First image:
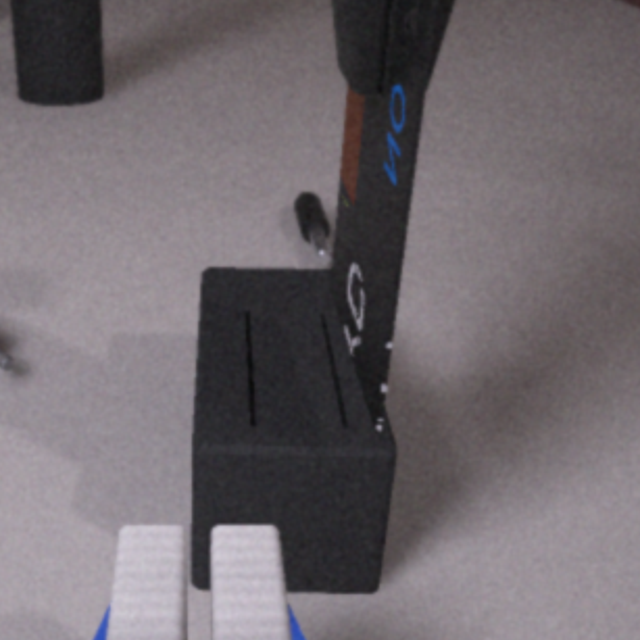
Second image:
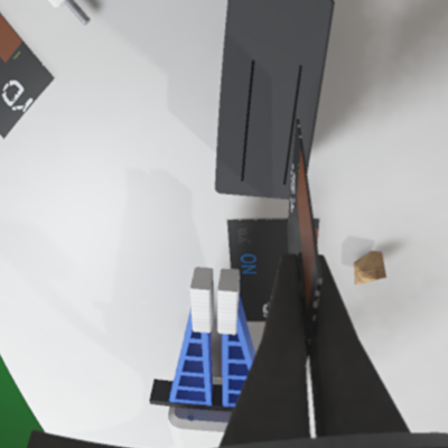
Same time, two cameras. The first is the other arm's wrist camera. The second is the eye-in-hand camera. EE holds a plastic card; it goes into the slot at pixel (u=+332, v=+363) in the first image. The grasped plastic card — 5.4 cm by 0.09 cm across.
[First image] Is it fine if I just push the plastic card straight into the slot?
No. Swing the plastic card's rear end 5° away from the camera, pivoting on its tip. Twist it 4° clockwise, as seen from its rear end. Move the plastic card 4 mm left and 16 mm away from the camera. Then guide it straight in.
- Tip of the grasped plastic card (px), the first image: [352, 354]
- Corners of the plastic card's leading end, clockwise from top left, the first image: [330, 294], [334, 294], [379, 429], [374, 430]
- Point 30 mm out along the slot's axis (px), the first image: [343, 241]
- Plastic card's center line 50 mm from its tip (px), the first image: [376, 120]
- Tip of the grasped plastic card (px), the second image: [292, 175]
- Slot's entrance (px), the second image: [292, 128]
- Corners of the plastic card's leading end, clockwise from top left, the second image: [296, 118], [298, 118], [289, 224], [287, 224]
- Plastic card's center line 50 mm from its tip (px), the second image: [299, 258]
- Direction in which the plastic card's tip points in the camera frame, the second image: [-0.03, -0.59, 0.81]
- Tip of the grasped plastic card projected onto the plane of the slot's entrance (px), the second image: [290, 164]
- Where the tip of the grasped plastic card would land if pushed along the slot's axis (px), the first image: [347, 401]
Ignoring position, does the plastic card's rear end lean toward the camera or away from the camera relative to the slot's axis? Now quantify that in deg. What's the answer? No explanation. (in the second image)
Away, 4°
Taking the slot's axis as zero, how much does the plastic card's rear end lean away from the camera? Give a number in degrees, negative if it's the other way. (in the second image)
4
